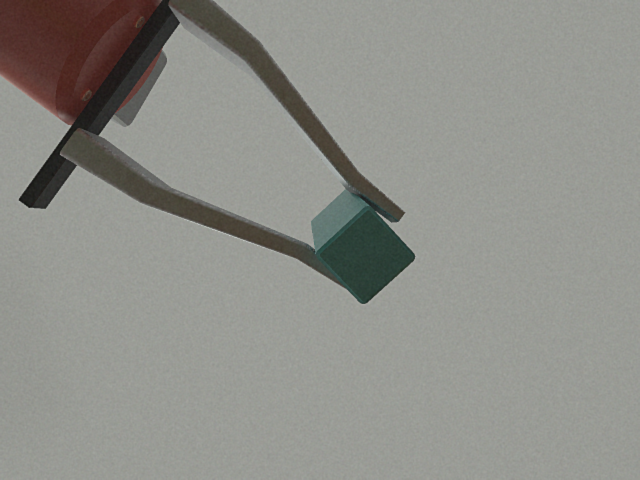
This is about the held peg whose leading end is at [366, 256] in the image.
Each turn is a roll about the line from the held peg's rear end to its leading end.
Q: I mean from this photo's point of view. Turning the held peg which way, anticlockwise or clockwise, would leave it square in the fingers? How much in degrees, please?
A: anticlockwise, 10°
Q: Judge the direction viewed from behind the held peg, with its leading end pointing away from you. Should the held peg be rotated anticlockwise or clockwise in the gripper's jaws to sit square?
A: clockwise
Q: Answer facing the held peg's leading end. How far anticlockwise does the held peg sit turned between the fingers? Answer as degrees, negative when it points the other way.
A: -10
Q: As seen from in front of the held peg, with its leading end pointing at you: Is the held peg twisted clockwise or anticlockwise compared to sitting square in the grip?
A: clockwise
